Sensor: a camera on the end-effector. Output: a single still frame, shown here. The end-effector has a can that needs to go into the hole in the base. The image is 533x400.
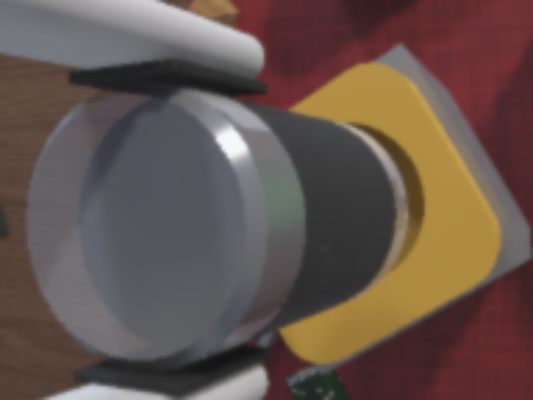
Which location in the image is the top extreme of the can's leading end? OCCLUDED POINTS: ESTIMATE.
(322, 130)
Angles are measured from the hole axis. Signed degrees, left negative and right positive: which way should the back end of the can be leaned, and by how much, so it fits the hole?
+5.6°
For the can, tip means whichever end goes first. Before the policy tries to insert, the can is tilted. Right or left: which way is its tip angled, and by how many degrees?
Right, 5.6 degrees
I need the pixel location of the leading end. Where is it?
(321, 213)
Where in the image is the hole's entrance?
(343, 204)
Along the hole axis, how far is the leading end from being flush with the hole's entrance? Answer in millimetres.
Can't tell exactly when looking along the axis: about 14 to 35 mm. A look from the side would settle it.
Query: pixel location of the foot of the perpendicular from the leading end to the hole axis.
(314, 209)
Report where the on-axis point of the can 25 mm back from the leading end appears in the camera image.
(275, 216)
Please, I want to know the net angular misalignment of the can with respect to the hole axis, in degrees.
5.7
